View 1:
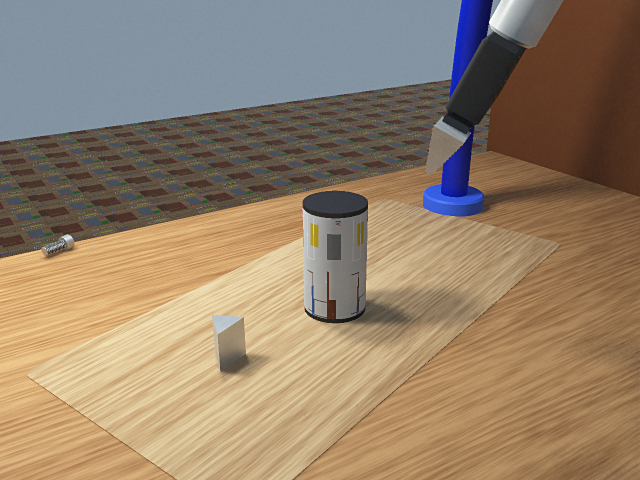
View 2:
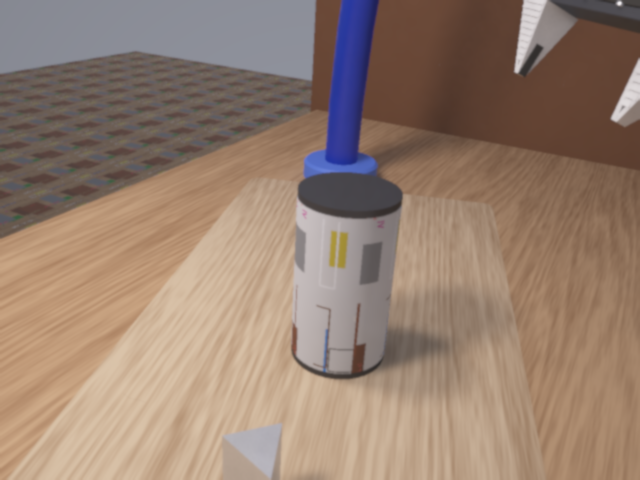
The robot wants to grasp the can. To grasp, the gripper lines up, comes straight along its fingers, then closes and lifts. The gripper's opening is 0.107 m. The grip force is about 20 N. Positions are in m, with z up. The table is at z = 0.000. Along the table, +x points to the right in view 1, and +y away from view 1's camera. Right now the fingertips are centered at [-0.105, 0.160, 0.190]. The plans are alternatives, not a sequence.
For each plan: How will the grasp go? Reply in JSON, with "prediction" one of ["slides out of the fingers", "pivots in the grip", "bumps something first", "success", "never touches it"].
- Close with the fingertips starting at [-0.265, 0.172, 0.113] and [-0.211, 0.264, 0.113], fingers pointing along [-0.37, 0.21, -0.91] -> {"prediction": "slides out of the fingers"}
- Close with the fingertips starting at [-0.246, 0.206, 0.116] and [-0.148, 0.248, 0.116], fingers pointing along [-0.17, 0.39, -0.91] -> {"prediction": "success"}
